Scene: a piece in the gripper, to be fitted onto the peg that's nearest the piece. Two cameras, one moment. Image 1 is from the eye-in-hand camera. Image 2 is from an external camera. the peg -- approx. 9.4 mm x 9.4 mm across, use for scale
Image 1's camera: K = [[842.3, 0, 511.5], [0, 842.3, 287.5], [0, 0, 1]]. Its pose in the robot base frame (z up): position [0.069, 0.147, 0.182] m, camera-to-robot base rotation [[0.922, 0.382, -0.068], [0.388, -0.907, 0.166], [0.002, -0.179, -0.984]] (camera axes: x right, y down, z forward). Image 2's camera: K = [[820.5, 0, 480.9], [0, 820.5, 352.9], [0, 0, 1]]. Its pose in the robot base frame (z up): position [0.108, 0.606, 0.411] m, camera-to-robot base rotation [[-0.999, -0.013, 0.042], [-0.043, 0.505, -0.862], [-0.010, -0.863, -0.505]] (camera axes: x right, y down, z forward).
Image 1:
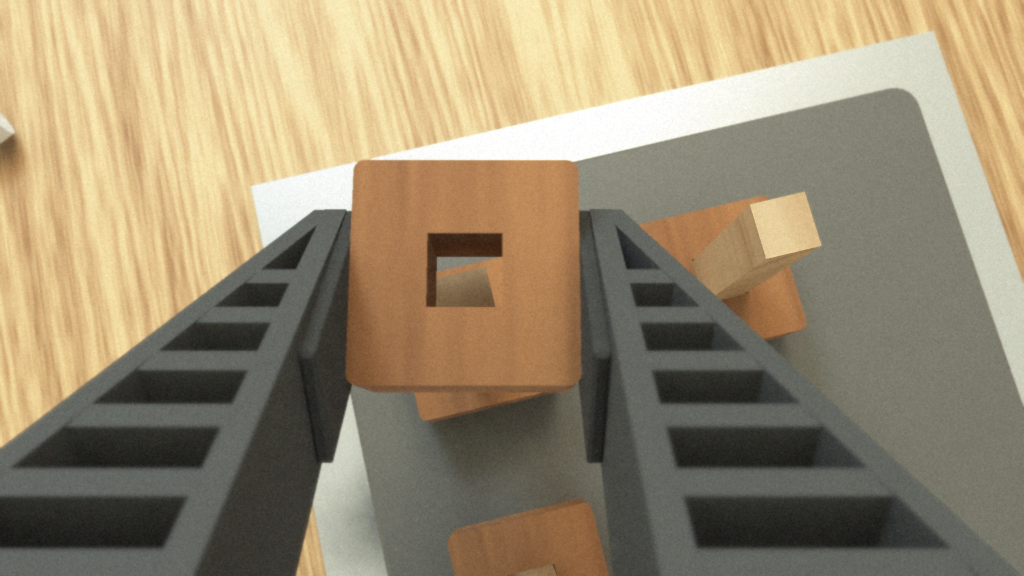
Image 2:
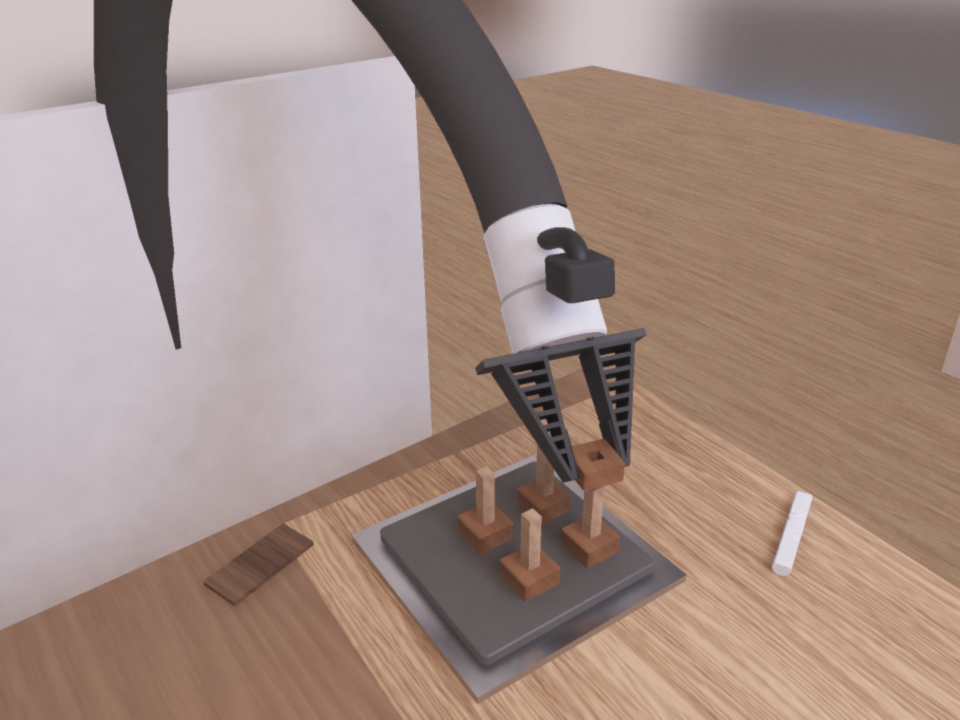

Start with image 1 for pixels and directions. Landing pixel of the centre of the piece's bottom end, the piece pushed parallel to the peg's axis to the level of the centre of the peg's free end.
x=473, y=301

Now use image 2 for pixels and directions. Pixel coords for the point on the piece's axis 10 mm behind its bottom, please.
x=594, y=461

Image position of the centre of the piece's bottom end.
x=593, y=472

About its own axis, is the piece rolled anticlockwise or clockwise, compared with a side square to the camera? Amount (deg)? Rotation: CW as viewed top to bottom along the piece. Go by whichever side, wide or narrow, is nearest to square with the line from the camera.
30° anticlockwise

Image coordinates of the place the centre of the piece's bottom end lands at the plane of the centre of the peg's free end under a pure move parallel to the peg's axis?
x=592, y=485

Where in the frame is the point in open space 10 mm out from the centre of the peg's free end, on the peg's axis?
x=595, y=473

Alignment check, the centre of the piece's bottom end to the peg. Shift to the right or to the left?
Right

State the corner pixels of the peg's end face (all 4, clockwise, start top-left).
x=584, y=483, x=595, y=478, x=604, y=486, x=593, y=491

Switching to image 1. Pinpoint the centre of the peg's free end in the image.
x=463, y=301

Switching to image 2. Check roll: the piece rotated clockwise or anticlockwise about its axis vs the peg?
Clockwise

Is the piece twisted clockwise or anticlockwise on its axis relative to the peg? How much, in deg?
14° clockwise

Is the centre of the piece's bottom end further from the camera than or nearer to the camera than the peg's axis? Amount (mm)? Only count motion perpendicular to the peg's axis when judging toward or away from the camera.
0.7 mm nearer

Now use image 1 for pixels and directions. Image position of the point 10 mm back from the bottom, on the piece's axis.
x=466, y=276

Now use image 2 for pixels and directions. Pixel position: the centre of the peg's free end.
x=594, y=484

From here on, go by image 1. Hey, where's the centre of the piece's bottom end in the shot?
x=470, y=289

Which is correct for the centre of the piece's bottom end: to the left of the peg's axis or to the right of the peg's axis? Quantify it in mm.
1.5 mm right

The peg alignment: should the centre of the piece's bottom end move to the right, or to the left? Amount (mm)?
1.5 mm left
